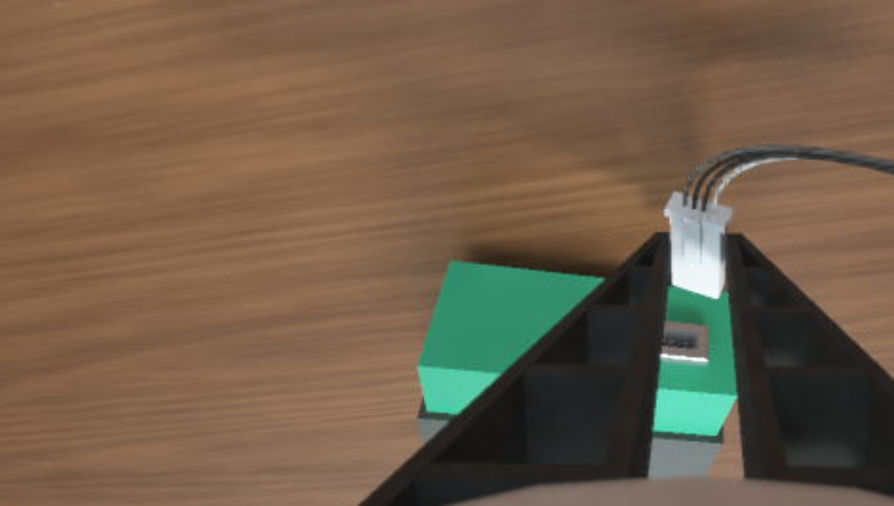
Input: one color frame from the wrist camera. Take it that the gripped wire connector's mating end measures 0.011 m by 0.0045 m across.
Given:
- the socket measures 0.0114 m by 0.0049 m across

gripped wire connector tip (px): (698, 284)
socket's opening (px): (676, 338)
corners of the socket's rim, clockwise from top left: (655, 328), (697, 332), (697, 349), (654, 345)
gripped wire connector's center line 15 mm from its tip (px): (698, 244)
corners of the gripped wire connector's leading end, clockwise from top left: (679, 269), (724, 284), (717, 300), (671, 285)
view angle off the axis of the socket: 31°
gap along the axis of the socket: 30.9 mm
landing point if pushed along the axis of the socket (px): (675, 351)
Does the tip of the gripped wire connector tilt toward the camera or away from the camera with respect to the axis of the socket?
away
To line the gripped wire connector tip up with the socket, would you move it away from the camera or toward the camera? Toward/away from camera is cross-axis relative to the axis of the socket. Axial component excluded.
away
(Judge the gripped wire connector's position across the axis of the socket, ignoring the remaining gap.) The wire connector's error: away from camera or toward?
Toward the camera.
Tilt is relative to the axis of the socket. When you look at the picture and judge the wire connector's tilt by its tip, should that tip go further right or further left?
The tip should go further left.
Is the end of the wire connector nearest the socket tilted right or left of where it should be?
right
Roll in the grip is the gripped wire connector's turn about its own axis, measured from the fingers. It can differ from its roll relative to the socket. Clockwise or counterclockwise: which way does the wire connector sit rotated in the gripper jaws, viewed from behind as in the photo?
Clockwise
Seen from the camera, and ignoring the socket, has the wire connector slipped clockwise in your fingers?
Yes
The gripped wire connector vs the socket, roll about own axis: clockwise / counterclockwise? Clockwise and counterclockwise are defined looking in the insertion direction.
clockwise
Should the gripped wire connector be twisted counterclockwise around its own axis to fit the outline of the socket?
yes
